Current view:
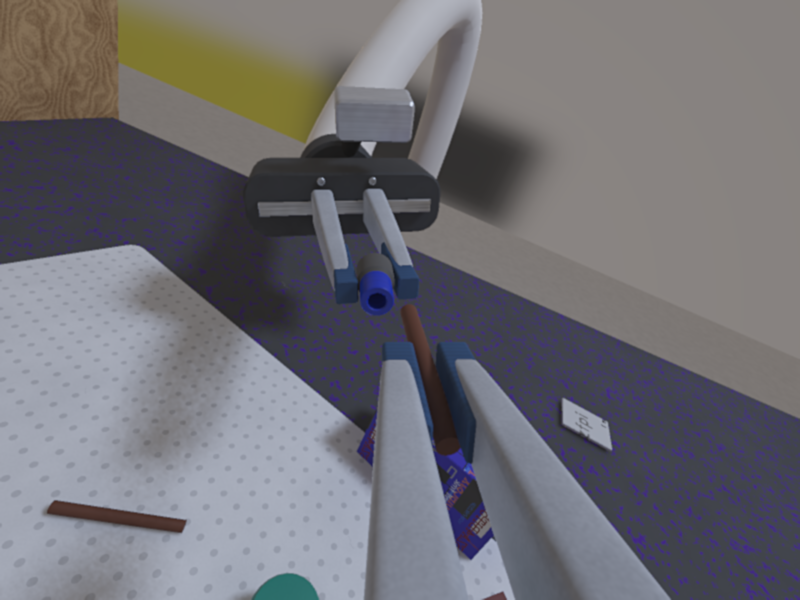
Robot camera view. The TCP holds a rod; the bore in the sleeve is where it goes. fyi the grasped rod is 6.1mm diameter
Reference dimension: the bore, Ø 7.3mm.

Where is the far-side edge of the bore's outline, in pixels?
(378, 309)
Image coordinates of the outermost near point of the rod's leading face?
(407, 304)
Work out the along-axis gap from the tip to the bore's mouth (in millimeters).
10.8 mm
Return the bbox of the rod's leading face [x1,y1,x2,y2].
[400, 304, 416, 318]
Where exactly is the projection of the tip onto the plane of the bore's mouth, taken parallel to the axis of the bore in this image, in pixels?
(405, 296)
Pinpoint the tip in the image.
(408, 311)
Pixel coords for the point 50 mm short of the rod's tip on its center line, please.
(438, 413)
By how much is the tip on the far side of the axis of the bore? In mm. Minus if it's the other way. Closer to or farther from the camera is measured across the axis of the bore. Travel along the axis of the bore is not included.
-0.4
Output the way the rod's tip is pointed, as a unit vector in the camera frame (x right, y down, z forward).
[-0.14, -0.49, 0.86]
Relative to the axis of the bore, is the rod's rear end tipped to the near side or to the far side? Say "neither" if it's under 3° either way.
neither
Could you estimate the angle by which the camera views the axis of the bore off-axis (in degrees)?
31°
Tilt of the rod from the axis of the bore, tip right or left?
left
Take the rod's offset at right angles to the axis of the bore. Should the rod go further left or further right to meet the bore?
left
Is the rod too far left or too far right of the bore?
right
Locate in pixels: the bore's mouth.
(377, 301)
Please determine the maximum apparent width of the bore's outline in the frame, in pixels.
19 px
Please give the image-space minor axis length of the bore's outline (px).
16 px
